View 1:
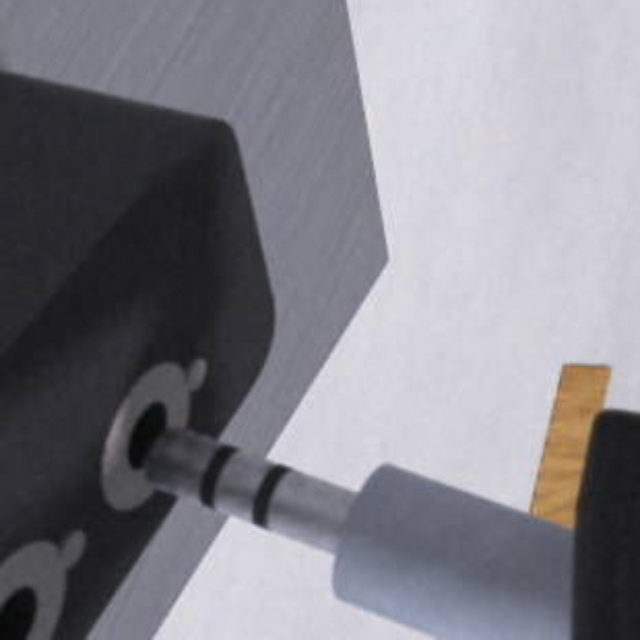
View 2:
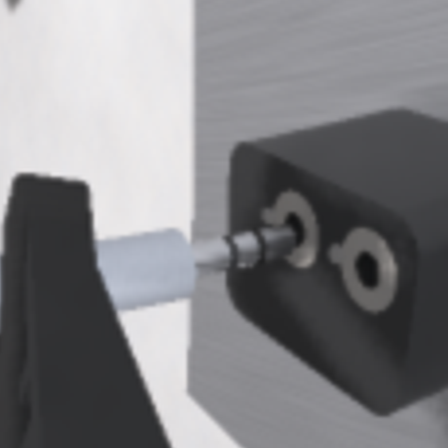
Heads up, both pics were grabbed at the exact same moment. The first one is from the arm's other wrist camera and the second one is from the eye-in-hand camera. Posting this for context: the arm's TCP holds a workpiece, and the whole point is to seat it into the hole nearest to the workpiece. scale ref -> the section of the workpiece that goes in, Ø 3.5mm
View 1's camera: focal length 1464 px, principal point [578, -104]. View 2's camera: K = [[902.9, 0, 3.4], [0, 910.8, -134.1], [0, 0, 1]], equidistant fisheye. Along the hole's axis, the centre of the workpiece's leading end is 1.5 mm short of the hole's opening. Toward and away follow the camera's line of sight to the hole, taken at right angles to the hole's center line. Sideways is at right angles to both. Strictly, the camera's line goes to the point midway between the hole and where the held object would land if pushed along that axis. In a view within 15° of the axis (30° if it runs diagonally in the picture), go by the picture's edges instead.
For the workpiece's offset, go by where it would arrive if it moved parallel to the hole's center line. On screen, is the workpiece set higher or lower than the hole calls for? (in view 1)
lower
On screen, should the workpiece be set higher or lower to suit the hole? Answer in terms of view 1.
higher
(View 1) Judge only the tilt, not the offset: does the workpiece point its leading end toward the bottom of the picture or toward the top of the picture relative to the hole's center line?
up
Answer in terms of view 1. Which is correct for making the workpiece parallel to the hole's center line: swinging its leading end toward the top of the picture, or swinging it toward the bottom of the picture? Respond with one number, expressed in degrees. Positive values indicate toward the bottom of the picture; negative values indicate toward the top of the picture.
2.5
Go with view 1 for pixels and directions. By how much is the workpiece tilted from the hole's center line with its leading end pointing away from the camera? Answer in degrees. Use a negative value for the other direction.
-1.7
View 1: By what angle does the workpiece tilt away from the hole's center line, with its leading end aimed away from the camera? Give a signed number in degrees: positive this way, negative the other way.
-1.7
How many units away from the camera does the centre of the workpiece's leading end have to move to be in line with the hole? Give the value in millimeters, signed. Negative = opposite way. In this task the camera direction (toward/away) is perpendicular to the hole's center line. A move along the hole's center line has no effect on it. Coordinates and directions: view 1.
0.9
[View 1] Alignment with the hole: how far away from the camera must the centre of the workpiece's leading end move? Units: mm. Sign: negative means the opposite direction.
0.9
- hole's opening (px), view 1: [147, 435]
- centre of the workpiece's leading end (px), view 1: [156, 452]
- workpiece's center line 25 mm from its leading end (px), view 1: [545, 598]
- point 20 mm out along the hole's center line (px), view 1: [448, 529]
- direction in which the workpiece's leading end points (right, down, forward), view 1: [-0.93, -0.20, 0.31]
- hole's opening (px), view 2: [295, 229]
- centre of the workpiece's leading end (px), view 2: [289, 239]
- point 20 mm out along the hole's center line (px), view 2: [129, 270]
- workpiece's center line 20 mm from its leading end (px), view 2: [123, 273]
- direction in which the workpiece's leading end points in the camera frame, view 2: [0.95, 0.01, 0.33]
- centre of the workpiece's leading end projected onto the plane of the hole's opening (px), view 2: [300, 236]
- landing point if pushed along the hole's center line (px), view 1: [135, 445]
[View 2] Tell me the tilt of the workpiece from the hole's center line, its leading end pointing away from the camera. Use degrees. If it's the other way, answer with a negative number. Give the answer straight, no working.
2.5
